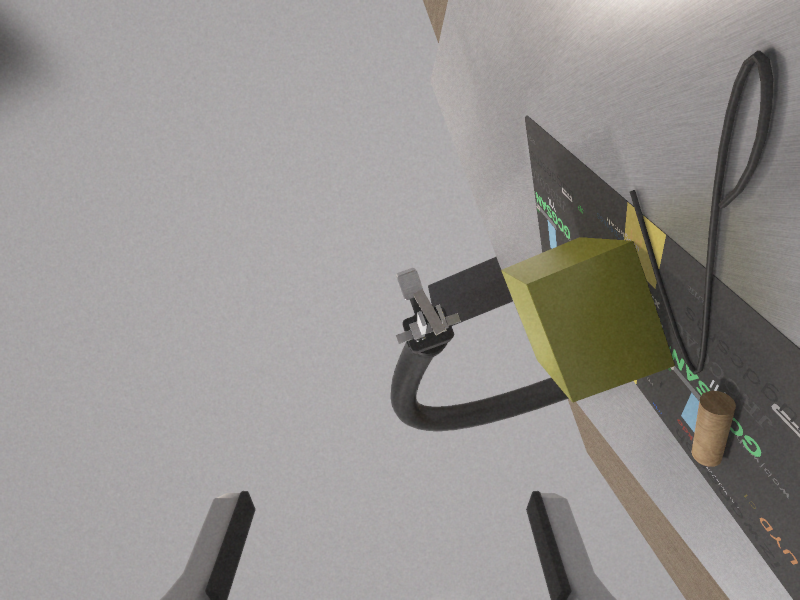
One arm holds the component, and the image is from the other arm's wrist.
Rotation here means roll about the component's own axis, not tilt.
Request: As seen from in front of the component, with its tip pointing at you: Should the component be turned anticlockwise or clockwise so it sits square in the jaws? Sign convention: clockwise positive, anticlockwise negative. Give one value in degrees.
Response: 10
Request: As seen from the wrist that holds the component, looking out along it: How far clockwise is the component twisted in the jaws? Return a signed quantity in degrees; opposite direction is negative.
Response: 10
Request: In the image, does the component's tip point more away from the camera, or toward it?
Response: toward
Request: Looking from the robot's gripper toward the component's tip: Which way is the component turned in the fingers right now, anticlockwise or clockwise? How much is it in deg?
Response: clockwise, 10°
